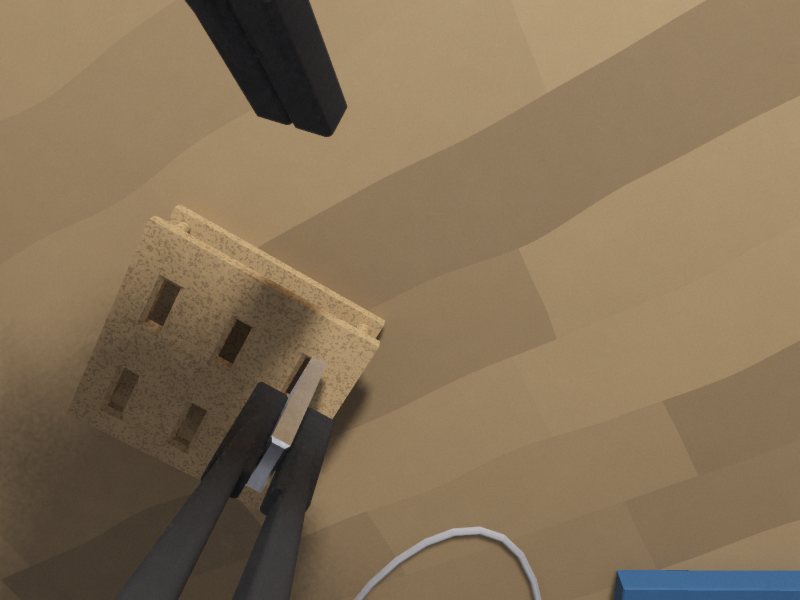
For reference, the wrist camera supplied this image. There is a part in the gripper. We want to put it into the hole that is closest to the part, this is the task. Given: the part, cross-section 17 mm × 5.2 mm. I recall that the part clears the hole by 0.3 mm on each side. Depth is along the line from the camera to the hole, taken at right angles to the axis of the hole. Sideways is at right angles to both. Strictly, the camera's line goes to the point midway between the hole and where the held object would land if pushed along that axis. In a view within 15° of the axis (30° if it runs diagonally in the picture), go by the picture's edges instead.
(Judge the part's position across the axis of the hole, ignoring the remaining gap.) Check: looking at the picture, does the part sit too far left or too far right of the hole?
Too far right
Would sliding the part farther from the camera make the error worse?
No
